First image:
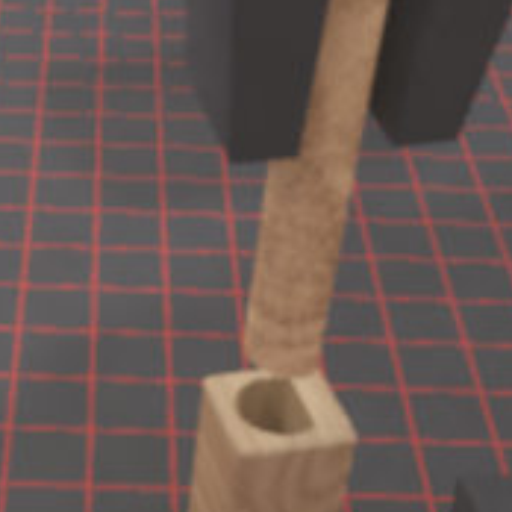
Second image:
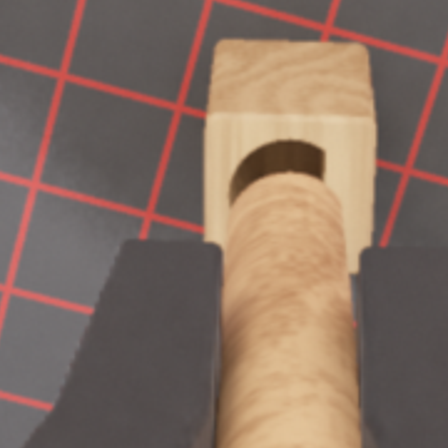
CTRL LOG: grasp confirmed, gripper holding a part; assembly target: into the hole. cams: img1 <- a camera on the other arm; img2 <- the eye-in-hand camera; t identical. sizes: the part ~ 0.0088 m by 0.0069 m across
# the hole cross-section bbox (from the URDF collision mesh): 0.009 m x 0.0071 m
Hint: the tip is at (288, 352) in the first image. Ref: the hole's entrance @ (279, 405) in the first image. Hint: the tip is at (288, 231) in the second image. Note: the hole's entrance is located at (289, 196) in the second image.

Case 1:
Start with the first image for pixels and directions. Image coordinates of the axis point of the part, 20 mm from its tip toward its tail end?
(321, 163)

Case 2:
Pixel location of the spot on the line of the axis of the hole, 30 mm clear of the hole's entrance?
(326, 132)

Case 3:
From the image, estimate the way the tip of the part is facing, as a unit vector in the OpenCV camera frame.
[-0.03, 0.73, 0.68]

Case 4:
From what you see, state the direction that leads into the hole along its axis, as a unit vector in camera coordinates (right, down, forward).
[-0.03, 0.72, 0.70]

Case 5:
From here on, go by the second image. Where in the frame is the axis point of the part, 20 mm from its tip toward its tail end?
(291, 339)

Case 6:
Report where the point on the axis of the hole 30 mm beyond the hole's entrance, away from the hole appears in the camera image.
(287, 367)

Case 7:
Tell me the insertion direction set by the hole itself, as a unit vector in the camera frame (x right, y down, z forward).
[-0.01, -0.39, 0.92]

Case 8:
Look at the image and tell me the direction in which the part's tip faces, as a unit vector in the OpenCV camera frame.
[-0.02, -0.37, 0.93]

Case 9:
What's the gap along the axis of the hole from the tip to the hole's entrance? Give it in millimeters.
6.8 mm

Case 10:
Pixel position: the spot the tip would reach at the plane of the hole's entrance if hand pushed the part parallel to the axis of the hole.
(289, 197)

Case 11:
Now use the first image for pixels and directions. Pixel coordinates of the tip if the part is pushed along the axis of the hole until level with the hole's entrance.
(279, 406)

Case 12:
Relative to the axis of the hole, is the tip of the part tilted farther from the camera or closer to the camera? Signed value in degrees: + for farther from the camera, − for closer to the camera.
-1.6

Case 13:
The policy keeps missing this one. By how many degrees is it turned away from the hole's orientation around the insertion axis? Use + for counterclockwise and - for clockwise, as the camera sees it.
-21.1°

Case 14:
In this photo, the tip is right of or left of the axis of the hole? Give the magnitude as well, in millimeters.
0.0 mm

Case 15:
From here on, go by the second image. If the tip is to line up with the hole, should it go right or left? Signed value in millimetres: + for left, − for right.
0.0

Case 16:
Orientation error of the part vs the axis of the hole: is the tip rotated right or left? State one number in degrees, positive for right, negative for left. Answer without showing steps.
-0.7
